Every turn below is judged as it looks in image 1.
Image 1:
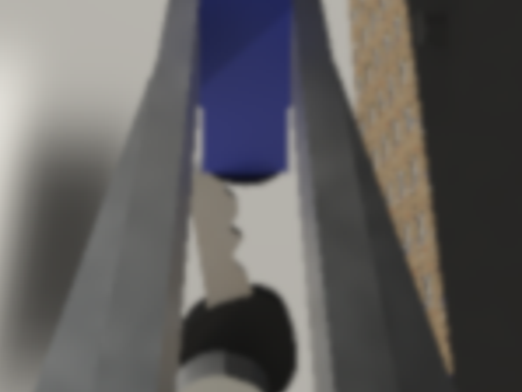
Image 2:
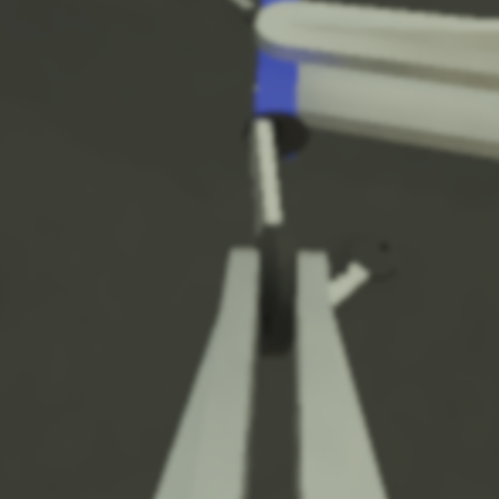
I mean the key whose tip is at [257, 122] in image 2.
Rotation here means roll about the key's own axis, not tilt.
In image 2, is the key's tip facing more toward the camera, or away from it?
away
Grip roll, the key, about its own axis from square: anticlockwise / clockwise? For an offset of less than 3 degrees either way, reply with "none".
anticlockwise
